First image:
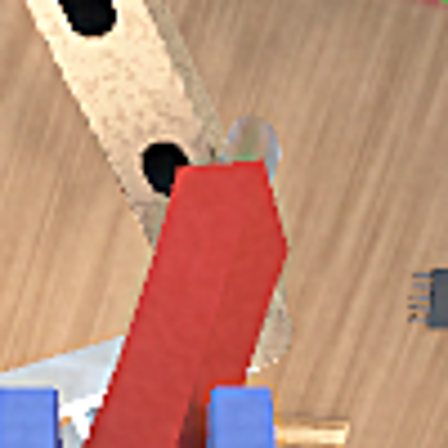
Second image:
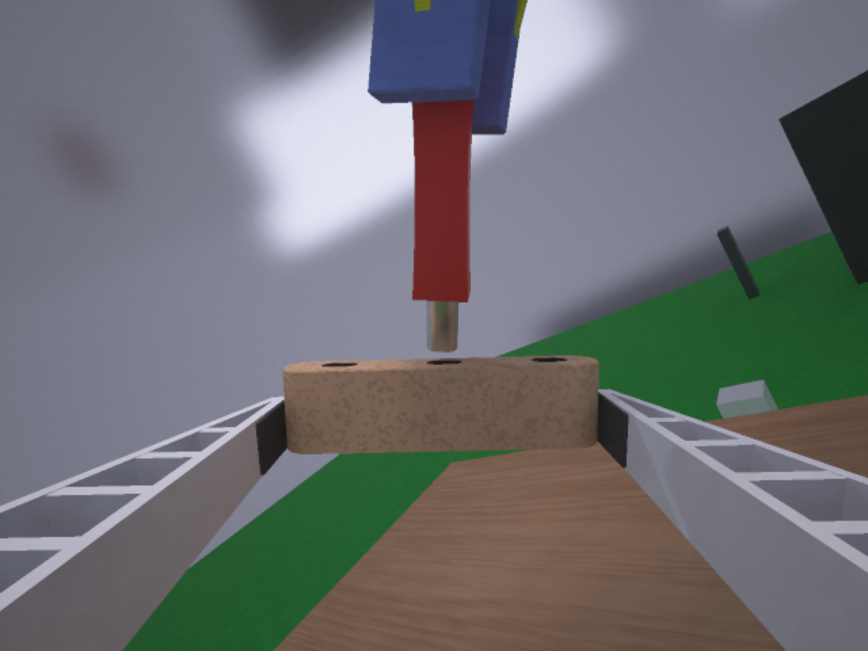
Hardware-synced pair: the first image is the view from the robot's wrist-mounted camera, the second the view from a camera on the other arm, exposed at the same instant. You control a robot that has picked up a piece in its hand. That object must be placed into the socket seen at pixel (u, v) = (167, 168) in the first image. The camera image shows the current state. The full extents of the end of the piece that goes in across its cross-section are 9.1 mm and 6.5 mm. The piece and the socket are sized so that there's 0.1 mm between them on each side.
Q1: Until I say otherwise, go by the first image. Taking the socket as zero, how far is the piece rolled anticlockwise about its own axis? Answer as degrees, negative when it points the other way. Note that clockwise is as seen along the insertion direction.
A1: -7.8
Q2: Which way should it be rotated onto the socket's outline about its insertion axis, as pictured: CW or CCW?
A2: CCW
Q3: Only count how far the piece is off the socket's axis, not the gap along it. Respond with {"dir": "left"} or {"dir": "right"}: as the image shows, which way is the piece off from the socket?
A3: {"dir": "right"}
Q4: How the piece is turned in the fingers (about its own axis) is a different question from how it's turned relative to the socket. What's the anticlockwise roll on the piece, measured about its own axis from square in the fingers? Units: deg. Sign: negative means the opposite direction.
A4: 16.9
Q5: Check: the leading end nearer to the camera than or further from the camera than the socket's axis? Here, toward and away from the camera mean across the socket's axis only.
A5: Nearer
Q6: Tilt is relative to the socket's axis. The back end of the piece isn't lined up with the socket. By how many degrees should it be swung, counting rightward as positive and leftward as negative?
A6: +15.6°
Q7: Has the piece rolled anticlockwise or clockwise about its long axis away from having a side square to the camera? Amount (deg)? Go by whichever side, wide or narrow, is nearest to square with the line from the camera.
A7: 27.5 deg anticlockwise
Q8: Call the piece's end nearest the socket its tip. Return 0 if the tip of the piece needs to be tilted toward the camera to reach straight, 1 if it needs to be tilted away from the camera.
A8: 1
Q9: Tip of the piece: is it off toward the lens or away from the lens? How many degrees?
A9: Toward the lens, 6.2°
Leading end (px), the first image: [255, 140]
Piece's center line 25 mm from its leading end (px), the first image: [221, 251]
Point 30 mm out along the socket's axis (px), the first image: [174, 284]
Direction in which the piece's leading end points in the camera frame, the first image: [0.24, -0.69, 0.68]
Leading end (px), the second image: [442, 347]
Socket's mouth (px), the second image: [444, 362]
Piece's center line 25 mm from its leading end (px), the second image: [442, 263]
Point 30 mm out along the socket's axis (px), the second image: [441, 245]
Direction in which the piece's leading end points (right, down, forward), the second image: [0.00, 0.92, 0.39]
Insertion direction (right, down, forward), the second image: [0.02, 0.99, 0.10]
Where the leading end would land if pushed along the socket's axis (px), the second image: [442, 354]
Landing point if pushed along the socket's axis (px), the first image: [254, 133]
